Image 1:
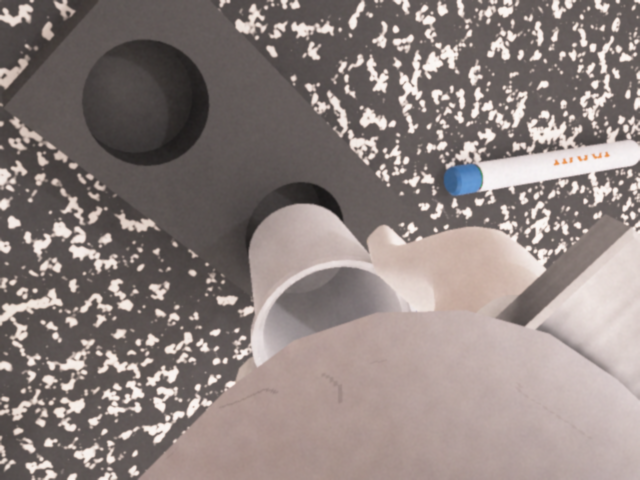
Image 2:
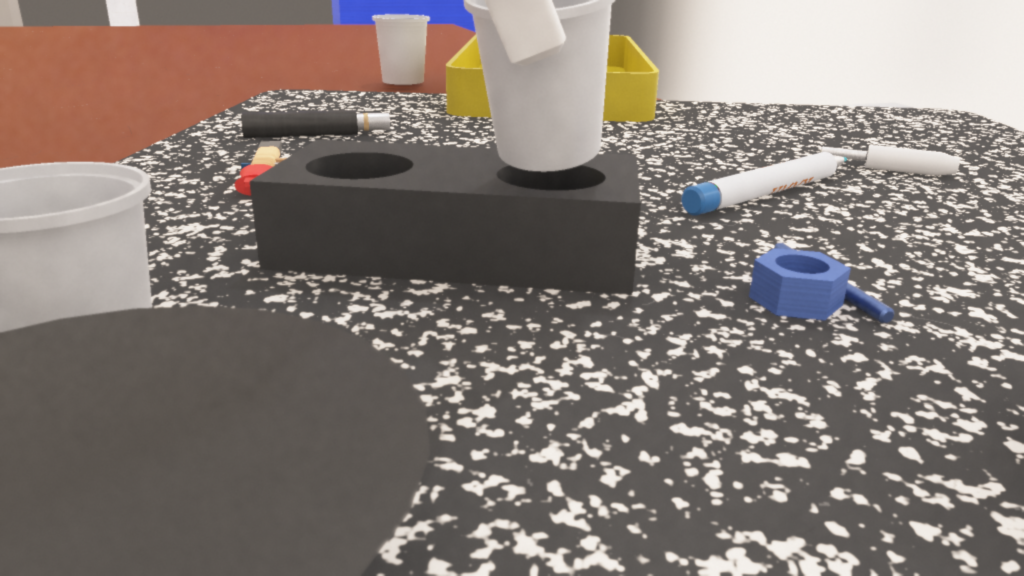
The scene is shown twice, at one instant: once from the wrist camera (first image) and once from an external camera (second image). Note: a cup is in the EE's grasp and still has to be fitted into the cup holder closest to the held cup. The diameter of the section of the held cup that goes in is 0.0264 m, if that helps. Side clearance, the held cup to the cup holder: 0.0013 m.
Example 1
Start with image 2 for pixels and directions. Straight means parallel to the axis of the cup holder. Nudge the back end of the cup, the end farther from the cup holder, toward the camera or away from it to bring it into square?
Away from it
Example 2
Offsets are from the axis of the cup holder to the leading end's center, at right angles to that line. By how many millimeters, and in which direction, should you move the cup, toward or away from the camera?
2.9 mm away from the camera
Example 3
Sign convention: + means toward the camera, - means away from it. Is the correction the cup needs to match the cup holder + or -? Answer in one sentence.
The correction is -.
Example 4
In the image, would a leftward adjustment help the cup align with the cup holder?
No
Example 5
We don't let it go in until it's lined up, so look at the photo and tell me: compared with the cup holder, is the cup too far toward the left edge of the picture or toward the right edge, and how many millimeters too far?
Toward the left edge, 0.8 mm
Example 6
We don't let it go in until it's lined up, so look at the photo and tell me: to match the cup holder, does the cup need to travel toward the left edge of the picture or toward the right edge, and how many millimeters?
Toward the right edge, 0.8 mm
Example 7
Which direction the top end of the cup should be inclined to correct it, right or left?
It should be inclined to the right.
